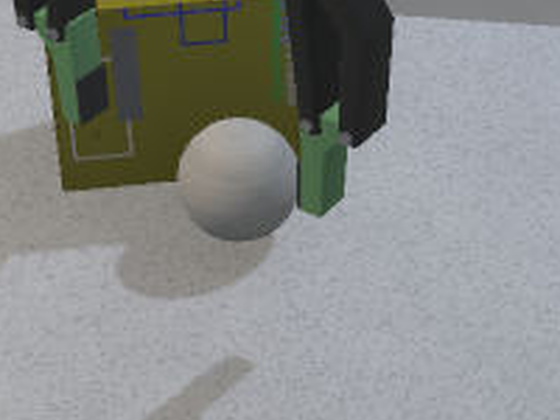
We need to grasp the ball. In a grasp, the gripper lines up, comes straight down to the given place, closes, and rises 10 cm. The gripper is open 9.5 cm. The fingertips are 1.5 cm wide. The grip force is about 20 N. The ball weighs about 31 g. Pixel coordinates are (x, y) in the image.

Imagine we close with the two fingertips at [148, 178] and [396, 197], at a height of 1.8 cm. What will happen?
It's held firmly, and lifts cleanly.
